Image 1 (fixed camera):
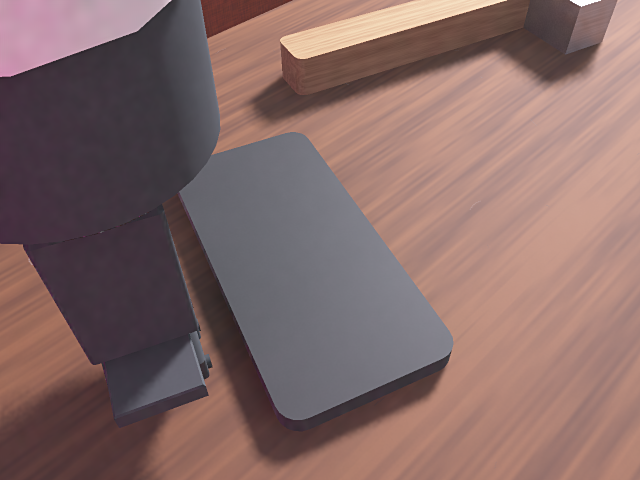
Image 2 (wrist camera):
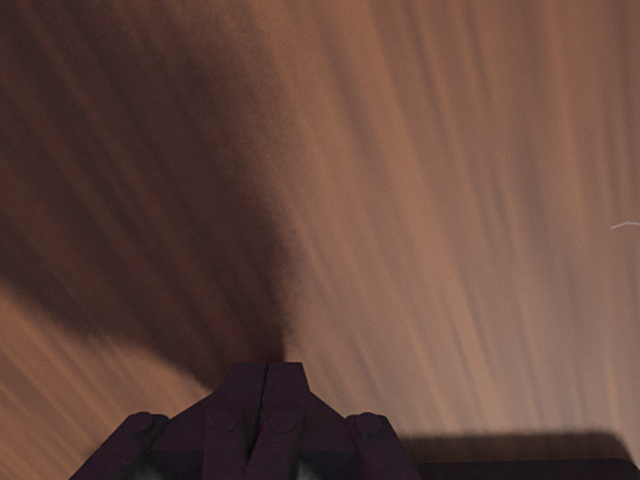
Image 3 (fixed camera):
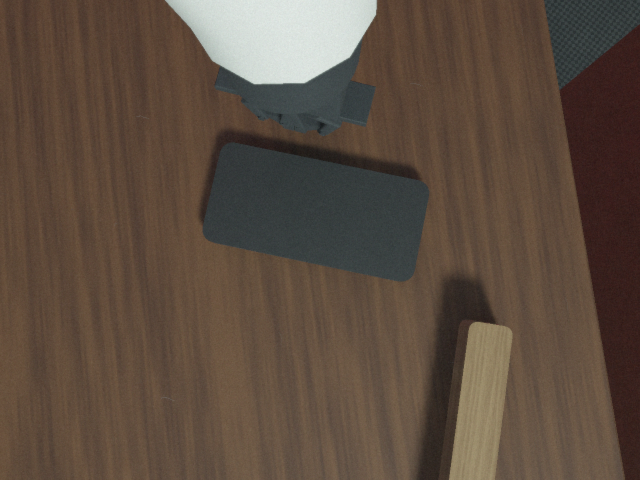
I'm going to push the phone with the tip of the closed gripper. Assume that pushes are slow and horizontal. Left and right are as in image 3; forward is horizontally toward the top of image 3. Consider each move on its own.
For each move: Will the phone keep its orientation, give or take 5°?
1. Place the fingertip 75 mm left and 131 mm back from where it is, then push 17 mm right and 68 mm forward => No
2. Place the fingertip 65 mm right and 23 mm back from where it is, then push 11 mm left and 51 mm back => No
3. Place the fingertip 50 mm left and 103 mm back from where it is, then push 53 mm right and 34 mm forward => No
